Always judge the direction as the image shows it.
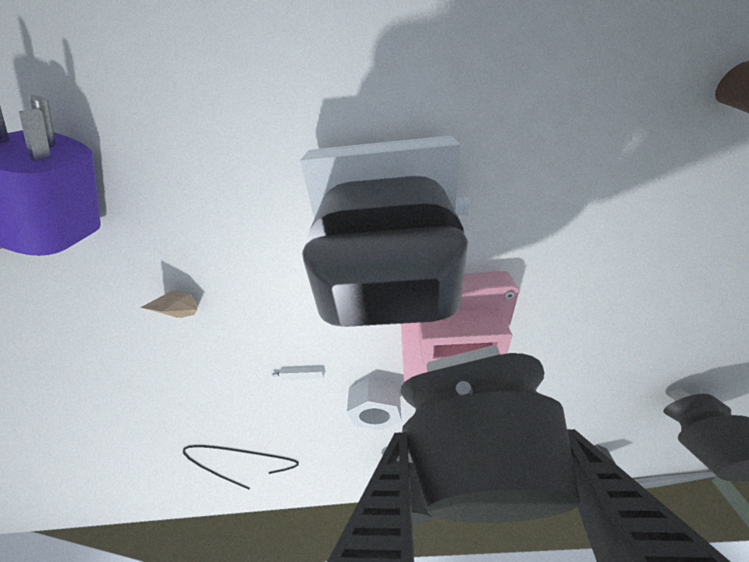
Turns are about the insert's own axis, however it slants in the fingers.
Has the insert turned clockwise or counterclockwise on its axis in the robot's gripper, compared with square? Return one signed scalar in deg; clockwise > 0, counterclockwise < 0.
-20
